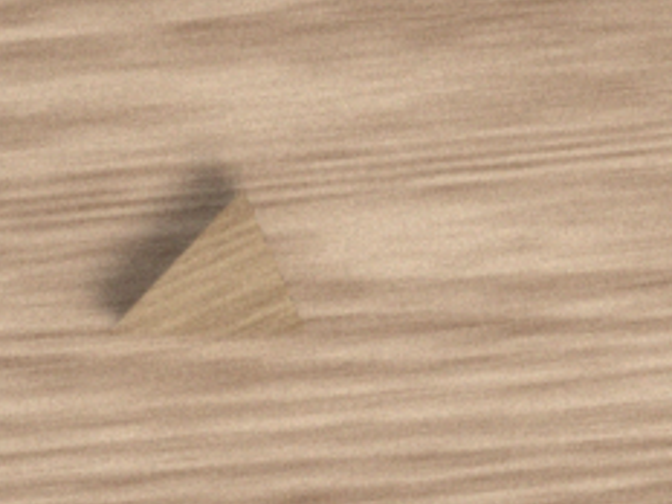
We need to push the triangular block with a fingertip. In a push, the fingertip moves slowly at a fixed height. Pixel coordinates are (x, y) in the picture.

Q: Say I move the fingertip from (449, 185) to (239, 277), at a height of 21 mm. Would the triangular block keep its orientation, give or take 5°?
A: Yes
